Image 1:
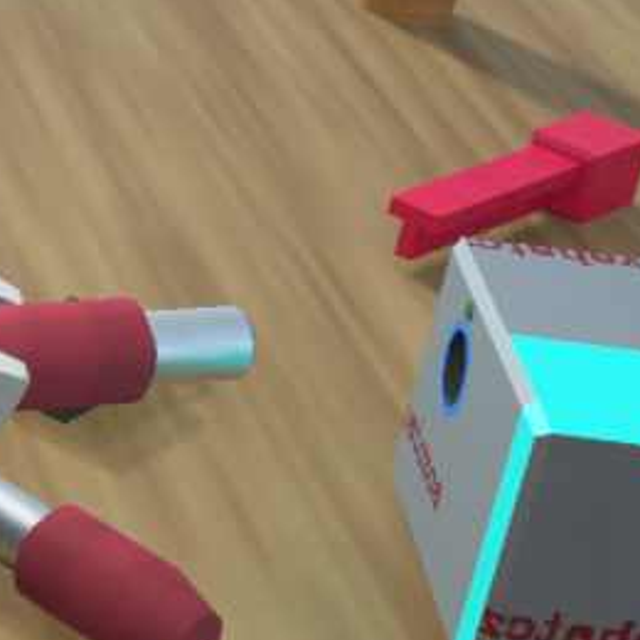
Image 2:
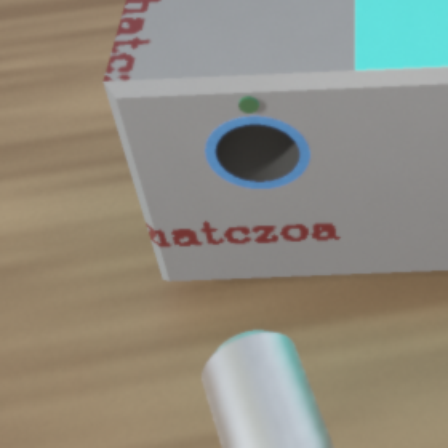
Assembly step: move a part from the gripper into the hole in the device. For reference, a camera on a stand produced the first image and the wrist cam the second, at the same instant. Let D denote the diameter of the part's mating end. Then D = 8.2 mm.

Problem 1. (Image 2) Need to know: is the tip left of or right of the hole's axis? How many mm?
Right, 1 mm

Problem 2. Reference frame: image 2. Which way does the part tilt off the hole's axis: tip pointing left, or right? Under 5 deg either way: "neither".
Left

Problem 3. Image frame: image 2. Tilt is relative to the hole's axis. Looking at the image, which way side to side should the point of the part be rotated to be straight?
Right

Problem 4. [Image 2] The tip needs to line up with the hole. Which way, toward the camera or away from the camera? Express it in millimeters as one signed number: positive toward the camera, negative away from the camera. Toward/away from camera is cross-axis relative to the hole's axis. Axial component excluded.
0
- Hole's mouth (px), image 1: (455, 368)
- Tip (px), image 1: (243, 342)
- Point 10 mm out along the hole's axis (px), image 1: (364, 356)
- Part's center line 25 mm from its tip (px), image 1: (37, 356)
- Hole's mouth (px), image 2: (257, 153)
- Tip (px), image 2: (245, 352)
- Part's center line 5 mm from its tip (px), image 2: (262, 402)
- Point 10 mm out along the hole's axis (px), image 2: (250, 229)
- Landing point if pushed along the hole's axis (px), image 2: (263, 152)
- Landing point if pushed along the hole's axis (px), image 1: (456, 369)
